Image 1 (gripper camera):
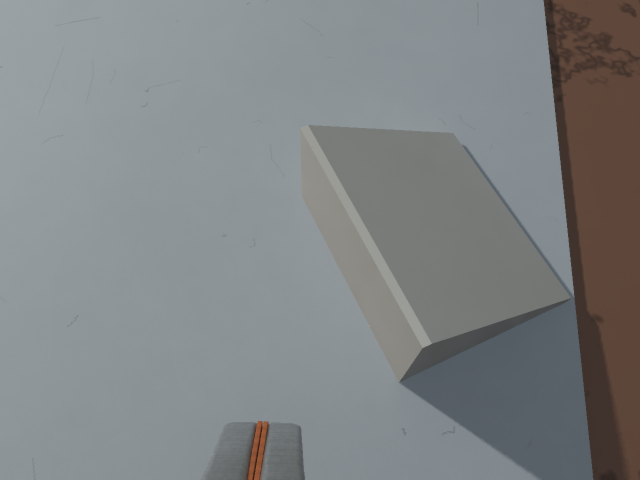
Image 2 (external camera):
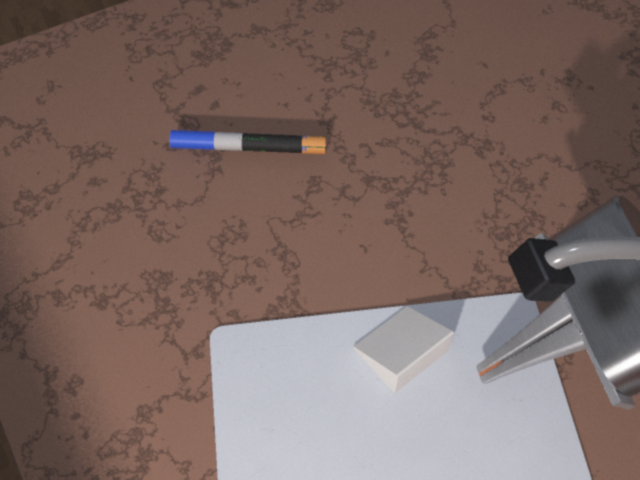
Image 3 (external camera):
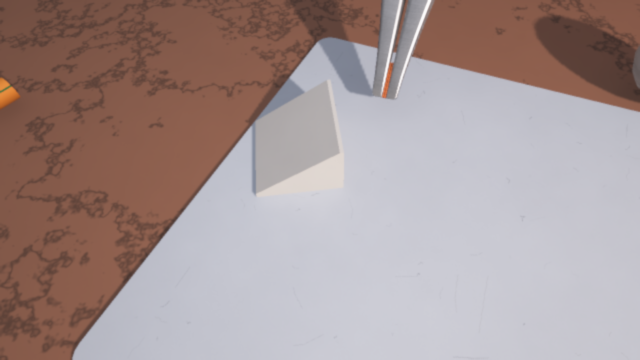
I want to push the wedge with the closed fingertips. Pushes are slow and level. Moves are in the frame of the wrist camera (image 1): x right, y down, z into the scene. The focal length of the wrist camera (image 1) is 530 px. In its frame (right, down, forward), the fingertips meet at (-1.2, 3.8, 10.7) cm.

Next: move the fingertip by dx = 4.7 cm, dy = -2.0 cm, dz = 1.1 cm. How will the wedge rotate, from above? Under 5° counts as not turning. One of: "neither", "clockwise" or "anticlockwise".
anticlockwise

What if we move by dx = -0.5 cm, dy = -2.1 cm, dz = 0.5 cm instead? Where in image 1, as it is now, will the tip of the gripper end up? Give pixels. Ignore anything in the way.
(243, 324)
